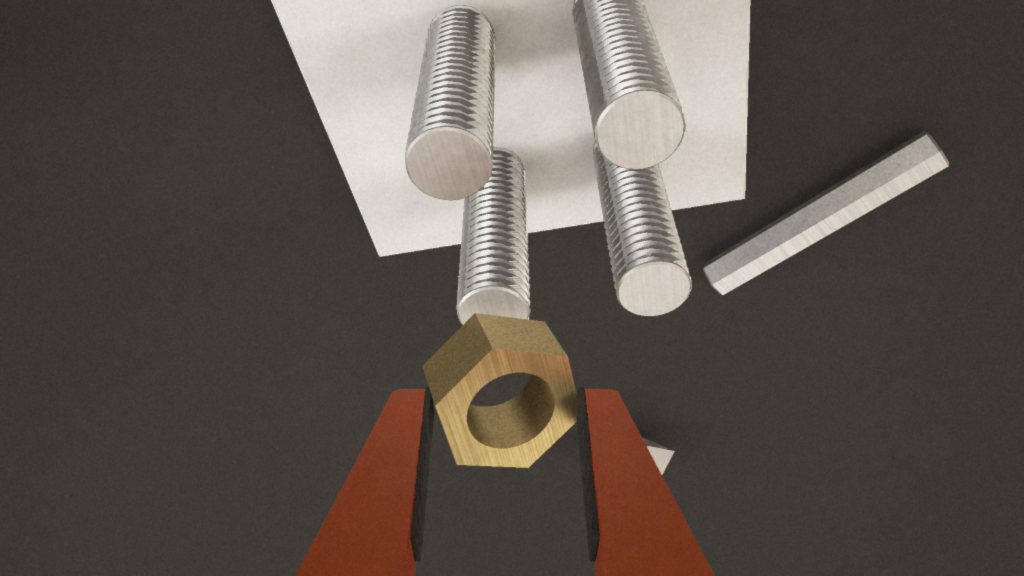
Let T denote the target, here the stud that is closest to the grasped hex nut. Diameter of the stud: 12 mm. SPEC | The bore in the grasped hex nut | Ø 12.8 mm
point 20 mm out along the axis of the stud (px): (491, 416)
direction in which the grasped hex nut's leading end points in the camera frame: [-0.27, -0.44, 0.86]
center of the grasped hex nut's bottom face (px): (492, 371)
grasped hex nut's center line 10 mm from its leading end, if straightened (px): (491, 425)
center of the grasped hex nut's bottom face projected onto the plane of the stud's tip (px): (493, 325)
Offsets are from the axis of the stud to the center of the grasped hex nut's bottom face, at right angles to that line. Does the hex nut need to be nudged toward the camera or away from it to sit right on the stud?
Toward it
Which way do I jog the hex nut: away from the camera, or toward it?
toward
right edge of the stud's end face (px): (529, 315)
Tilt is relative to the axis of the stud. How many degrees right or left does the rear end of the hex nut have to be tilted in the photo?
15° left.
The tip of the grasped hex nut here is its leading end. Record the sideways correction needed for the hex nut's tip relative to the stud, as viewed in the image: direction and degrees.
Right, 15°
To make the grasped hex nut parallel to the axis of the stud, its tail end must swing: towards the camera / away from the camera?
away
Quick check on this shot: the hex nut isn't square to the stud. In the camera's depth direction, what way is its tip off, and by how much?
Away from the camera, 16°
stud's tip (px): (493, 314)
